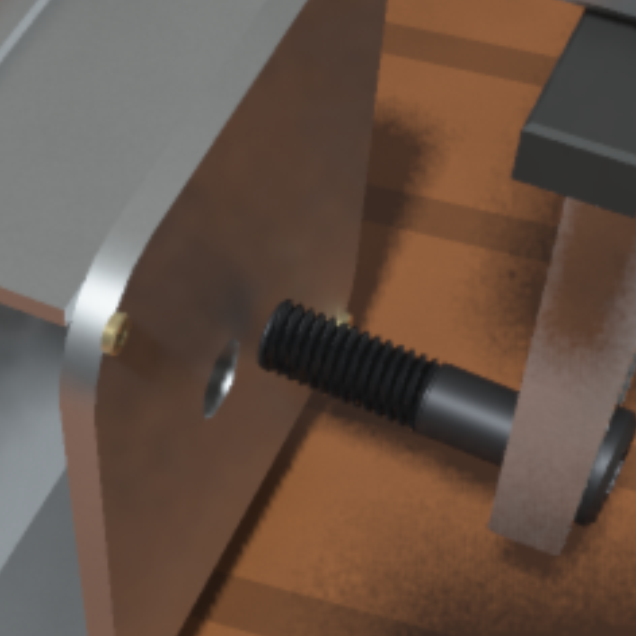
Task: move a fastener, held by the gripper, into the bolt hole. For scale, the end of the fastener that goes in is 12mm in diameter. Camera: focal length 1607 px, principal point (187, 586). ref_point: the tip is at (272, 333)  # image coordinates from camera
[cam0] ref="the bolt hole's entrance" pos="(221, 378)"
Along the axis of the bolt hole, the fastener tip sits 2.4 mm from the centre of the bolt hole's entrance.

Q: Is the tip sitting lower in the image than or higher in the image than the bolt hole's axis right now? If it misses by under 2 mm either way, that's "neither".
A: higher
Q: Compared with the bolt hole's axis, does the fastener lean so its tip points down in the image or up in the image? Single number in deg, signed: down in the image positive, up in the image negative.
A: -2
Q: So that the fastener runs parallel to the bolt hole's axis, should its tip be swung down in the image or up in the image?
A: down
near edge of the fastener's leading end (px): (263, 329)
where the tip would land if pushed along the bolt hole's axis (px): (259, 328)
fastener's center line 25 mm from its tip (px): (417, 392)
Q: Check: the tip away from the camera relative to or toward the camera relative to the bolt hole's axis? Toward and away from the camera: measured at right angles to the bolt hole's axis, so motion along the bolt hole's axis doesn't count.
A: away
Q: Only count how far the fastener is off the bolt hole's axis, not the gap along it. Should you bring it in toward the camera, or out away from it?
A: In toward the camera
